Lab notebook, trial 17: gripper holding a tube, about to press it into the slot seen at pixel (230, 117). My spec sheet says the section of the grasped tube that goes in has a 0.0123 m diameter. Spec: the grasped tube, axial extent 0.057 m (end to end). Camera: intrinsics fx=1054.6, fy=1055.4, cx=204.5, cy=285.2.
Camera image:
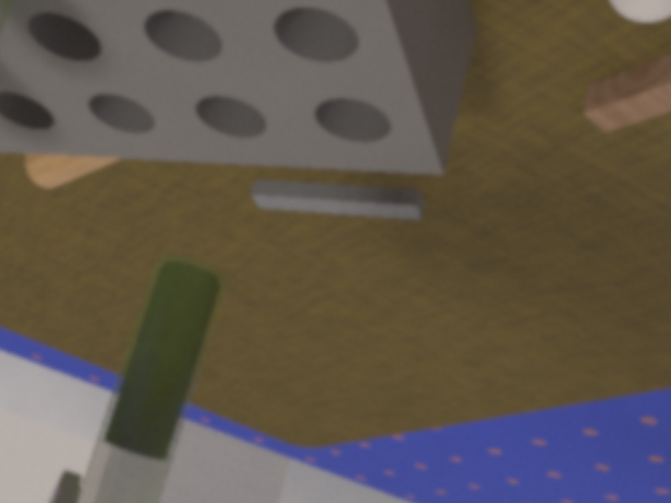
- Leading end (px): (193, 268)
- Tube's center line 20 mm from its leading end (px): (156, 380)
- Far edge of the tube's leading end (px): (190, 277)
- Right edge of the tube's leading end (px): (224, 278)
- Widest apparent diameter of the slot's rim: 73 px
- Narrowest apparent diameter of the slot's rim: 37 px
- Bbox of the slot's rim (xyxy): [195, 95, 266, 137]
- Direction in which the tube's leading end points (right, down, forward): [0.29, -0.91, 0.30]
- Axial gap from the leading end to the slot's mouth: 36 mm
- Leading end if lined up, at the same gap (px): (177, 286)
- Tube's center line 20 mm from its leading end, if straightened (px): (158, 379)
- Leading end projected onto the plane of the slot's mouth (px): (248, 91)
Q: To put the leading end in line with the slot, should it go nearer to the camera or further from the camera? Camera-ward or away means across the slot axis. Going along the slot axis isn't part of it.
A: Further
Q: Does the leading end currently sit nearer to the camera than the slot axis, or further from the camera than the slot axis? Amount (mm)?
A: 11 mm nearer
